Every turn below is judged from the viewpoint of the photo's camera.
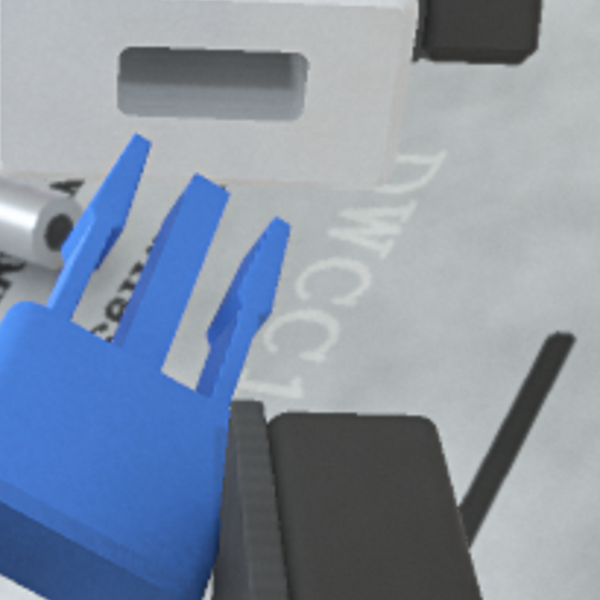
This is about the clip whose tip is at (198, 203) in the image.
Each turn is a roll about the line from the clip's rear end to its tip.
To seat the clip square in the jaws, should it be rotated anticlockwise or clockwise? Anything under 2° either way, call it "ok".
anticlockwise
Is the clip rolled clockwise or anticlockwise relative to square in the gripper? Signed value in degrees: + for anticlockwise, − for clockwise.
-23
